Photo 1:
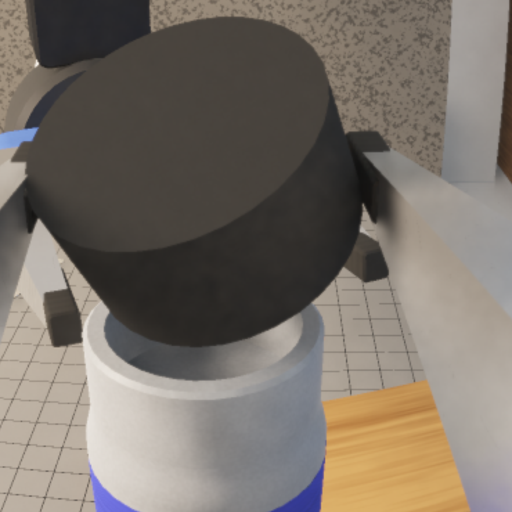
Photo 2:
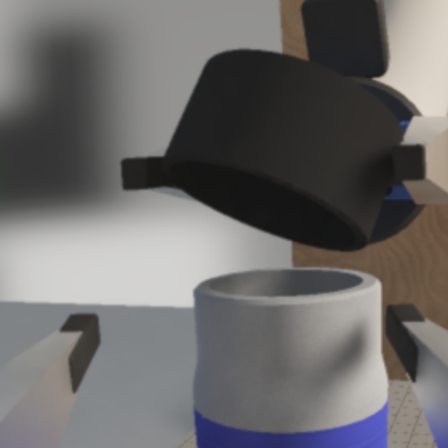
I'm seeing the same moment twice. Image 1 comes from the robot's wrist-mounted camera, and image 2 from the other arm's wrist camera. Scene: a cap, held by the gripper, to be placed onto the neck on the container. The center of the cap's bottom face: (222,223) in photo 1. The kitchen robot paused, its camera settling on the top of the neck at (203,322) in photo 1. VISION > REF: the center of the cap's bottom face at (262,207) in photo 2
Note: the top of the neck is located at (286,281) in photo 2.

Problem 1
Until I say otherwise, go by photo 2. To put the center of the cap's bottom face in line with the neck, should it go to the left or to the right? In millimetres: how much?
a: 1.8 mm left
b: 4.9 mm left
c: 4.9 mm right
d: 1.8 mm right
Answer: c
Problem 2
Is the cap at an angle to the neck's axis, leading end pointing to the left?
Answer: yes
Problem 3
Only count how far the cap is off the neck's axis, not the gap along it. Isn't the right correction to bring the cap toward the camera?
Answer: No
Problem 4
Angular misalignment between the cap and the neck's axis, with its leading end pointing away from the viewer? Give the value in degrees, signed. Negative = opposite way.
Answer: -19
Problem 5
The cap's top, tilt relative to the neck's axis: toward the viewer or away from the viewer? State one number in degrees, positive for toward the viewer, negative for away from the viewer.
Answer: -19
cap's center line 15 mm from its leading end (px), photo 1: (194,168)
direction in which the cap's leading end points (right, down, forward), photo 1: [0.34, 0.67, 0.66]
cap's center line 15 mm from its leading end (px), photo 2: (285,150)
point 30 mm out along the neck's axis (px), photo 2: (281,156)
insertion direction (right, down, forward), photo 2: [0.05, 0.97, 0.23]
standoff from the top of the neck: 18.3 mm
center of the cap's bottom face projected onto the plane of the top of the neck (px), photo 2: (266,284)
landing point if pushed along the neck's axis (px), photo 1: (224,310)
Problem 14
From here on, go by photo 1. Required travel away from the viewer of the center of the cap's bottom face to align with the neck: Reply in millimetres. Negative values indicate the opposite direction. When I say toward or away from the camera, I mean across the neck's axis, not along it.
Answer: -4.1
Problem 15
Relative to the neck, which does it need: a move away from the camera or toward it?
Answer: toward
